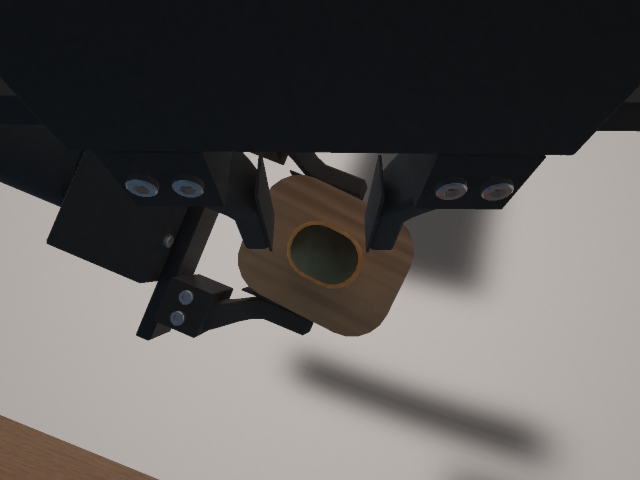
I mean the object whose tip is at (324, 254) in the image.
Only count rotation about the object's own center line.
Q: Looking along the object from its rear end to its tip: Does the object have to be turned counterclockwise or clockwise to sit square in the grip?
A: Clockwise
